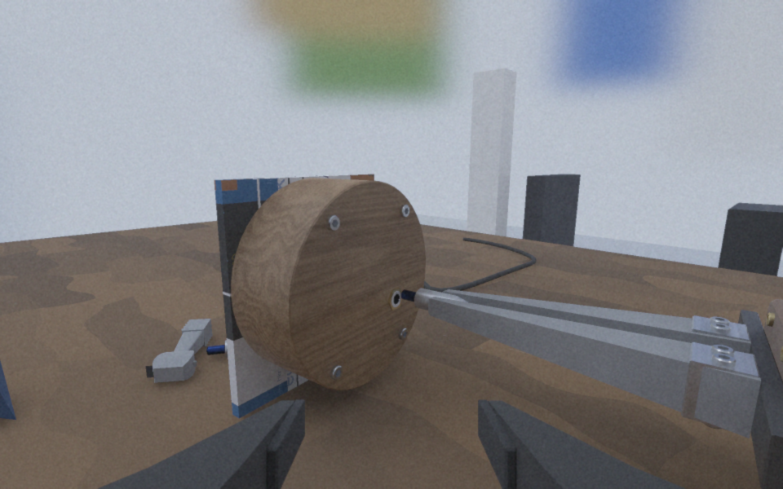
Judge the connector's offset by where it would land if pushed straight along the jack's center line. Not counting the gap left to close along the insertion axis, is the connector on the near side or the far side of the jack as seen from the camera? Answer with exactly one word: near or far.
far
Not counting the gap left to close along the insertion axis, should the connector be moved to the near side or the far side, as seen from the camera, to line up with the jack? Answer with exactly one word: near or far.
near
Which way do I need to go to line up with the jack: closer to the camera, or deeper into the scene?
Closer to the camera.
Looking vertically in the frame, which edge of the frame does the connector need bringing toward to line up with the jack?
The bottom edge
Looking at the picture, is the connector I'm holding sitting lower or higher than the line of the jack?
higher
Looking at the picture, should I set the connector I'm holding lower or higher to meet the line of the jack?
lower
